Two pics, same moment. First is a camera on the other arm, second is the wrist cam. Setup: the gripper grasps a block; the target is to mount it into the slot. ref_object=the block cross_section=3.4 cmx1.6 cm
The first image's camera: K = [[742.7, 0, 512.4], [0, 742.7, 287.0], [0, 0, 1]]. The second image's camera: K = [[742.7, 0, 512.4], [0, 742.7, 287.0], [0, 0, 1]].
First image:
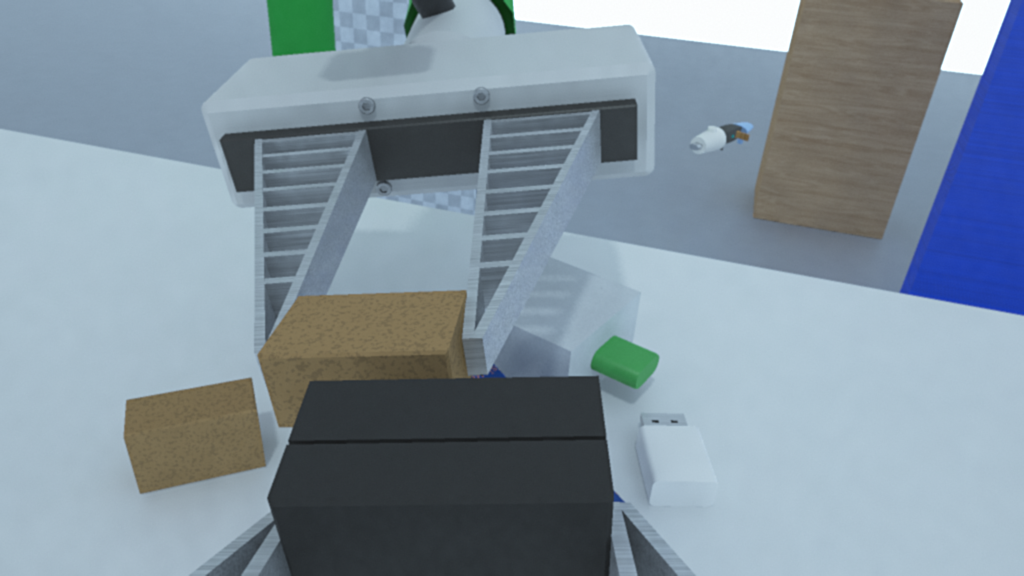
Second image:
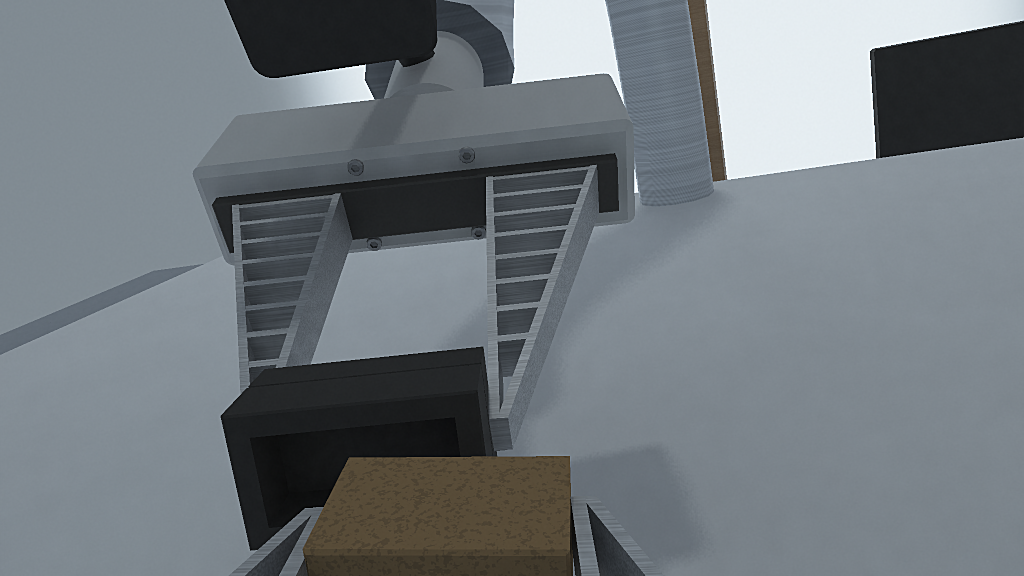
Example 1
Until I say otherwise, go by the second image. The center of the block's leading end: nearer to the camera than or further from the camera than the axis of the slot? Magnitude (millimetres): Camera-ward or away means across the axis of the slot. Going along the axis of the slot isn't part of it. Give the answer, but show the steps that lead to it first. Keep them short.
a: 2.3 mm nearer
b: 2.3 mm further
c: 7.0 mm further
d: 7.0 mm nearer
The second image: leading end at (462, 499), slot at (359, 473)
The first image: leading end at (358, 392), slot at (459, 438)
Let g be the gap along the axis, d the offset away from the second image's camera, and s the offset to the right in the second image
s ≈ 17.3 mm
In the second image it looks -2.0 mm out along the axis: 0.5 g + 0.86 d - 0.11 s = -2.0
In the first image it looks 6.4 mm out along the axis: 0.71 g - 0.61 d - 0.36 s = 6.4
Solving: g = 11.8 mm, d = -7.0 mm
=> d

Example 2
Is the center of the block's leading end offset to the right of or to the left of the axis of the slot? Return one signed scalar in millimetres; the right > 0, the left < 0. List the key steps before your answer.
Leading end at (462, 499), slot at (359, 473)
Gap along the axis ≈ 11.8 mm
Pushed straight in, it lands at (467, 463)
Its miss has a component of 100.6 px to the right
Scale that way ≈ 5.81 px/mm
Offset = 100.6 / 5.81 = 17.3 mm
=> 17.3

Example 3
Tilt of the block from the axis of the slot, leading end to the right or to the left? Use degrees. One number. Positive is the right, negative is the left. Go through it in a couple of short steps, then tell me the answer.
Leading end at (462, 499)
10 mm back along its center line: (453, 541)
If it were straight, that would be at (457, 535)
The difference has a component of 2.5 px to the left
At about 6.94 px/mm, that's 2.5 / 6.94 = 0.4 mm
Its tail end leans asin(0.4 / 10) = 2° that way, so its leading end points to the right
=> 2

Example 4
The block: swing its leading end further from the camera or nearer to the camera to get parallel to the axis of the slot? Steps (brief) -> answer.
If it were straight, the block would be seen about 30° from end-on
It's seen about 36° from end-on
Its tail end leans 36 - 30 = 6° further from the camera, so its leading end points nearer to the camera
=> further

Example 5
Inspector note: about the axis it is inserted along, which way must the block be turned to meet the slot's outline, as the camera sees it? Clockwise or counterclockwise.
counterclockwise

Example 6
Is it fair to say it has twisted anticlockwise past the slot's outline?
No

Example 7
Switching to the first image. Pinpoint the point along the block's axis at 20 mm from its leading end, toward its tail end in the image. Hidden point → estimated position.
(386, 332)

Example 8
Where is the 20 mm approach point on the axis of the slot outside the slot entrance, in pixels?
(467, 360)

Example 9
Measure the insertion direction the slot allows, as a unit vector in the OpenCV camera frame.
[-0.01, 0.55, -0.84]

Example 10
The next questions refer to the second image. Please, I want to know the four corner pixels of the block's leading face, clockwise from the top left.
(353, 458), (566, 457), (569, 539), (365, 538)

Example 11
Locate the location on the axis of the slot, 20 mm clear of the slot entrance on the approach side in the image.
(331, 539)

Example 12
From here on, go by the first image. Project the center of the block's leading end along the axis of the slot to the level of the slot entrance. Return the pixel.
(345, 440)
